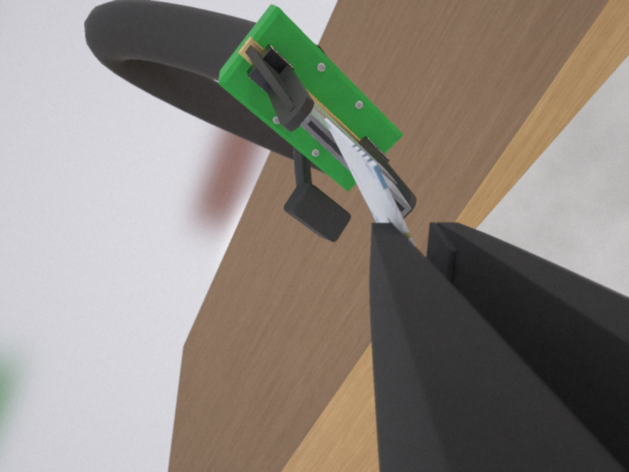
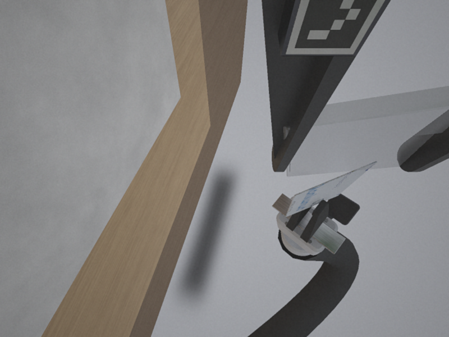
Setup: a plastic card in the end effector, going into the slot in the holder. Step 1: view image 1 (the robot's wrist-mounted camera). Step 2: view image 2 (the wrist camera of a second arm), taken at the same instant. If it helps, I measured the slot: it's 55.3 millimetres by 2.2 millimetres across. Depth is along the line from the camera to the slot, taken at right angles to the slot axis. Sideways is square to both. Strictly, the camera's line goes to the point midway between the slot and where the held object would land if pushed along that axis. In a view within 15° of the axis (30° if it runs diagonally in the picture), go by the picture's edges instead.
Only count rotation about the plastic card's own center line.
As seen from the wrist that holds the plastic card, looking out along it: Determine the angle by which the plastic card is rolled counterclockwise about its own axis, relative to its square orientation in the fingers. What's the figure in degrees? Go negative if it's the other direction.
+27.3

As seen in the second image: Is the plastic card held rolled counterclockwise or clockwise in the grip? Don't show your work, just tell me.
Clockwise

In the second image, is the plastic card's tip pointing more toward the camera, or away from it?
Toward

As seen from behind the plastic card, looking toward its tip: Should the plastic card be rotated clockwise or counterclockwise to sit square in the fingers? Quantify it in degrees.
27.3 deg clockwise
